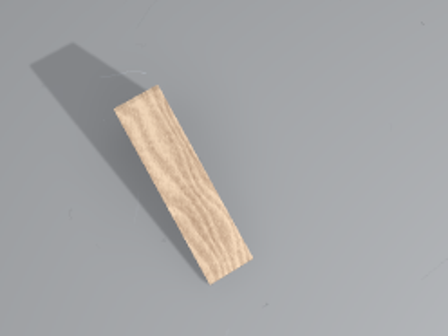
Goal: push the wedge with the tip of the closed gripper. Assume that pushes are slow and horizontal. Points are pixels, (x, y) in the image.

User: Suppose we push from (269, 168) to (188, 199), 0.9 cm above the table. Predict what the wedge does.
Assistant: It slides, and turns clockwise by about 35° (seen from above).
